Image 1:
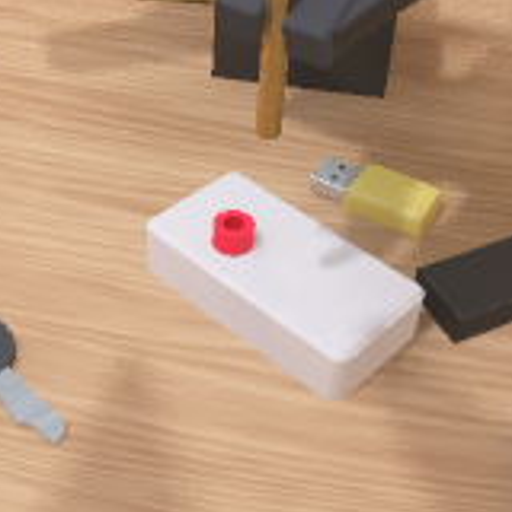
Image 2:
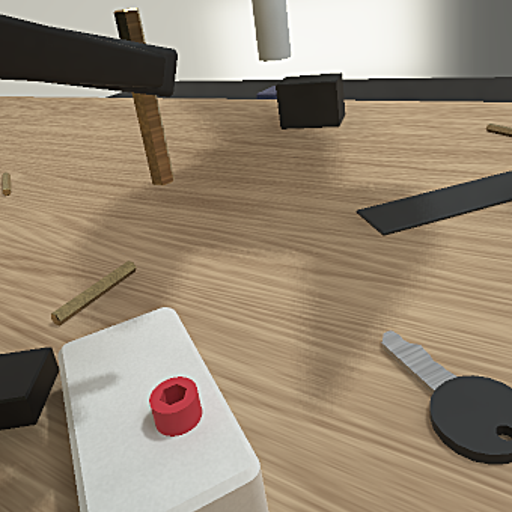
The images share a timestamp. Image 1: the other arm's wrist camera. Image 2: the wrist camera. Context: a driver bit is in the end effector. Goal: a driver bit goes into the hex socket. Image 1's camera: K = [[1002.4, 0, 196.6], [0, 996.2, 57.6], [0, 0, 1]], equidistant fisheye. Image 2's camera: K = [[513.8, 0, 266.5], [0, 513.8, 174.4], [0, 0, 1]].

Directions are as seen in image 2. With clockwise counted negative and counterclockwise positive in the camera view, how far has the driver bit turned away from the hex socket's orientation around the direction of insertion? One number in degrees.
+11.2°
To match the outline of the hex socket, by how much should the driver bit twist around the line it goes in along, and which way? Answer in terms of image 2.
Clockwise, 11.2°.
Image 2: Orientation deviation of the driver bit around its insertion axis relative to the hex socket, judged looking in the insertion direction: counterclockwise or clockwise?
counterclockwise
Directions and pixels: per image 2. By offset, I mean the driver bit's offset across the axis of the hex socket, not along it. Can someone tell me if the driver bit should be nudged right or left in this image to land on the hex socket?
It should be nudged left.
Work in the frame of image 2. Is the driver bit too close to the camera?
No.
